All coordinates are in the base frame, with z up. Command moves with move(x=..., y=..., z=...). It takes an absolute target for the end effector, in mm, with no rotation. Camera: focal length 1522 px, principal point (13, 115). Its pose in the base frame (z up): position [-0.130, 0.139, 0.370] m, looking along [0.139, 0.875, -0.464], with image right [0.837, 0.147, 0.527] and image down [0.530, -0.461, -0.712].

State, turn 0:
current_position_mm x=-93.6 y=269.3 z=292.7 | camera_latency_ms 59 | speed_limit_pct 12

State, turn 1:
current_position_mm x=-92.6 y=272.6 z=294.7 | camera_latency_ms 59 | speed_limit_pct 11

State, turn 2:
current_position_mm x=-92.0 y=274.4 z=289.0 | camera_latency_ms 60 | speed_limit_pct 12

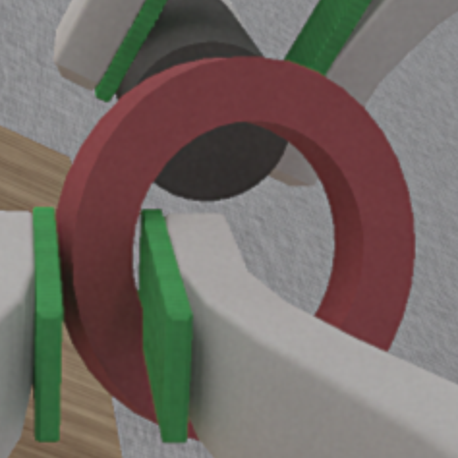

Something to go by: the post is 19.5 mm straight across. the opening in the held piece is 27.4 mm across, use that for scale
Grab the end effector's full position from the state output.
x=-92.0 y=274.4 z=289.0
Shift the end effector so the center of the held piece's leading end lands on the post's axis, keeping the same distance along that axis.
move(x=-97.0, y=276.4, z=296.4)
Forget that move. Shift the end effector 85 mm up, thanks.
move(x=-92.0, y=274.4, z=374.0)
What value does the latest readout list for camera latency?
60 ms
